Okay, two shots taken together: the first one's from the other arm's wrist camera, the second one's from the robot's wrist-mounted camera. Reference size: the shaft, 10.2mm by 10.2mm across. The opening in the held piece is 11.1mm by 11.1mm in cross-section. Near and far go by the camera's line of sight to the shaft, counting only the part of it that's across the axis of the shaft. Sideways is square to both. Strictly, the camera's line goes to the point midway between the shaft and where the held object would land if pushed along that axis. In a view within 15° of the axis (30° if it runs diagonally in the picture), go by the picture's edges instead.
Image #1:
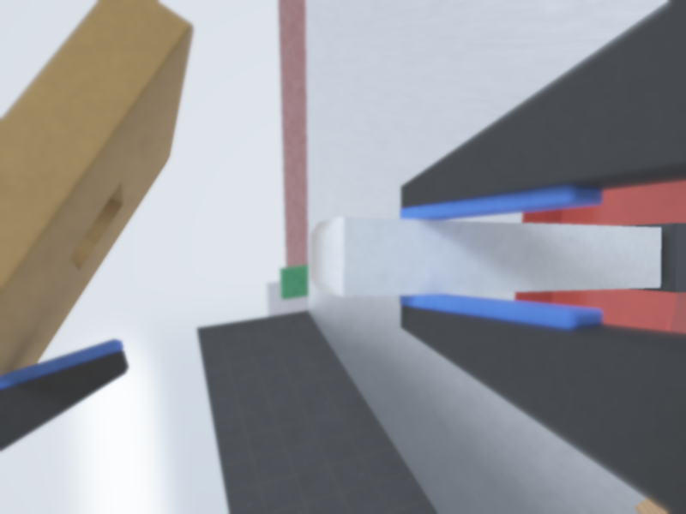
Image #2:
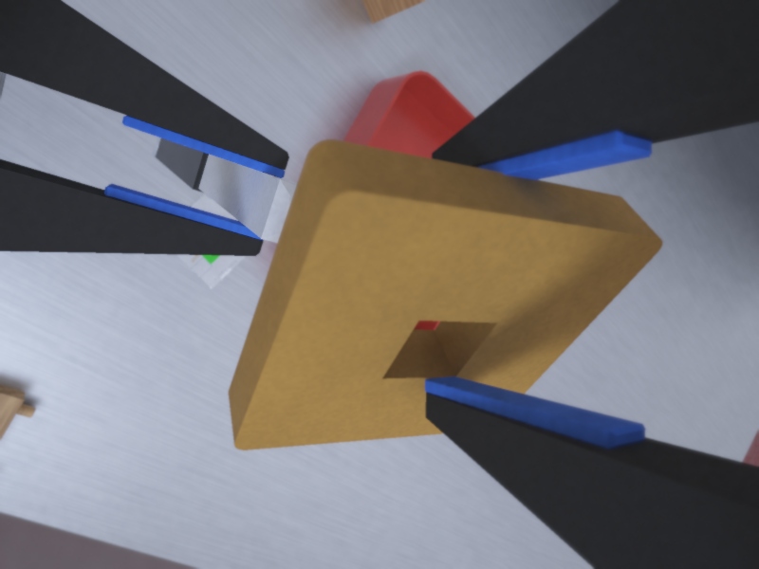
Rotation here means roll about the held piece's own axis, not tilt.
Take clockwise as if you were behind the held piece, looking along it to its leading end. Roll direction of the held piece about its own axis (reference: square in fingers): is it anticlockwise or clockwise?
Clockwise

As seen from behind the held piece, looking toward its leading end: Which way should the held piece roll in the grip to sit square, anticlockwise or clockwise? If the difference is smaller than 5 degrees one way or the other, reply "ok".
ok

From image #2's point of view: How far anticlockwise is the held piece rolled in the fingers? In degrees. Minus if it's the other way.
-3

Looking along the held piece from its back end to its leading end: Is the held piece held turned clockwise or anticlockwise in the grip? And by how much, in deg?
Clockwise, 3 degrees
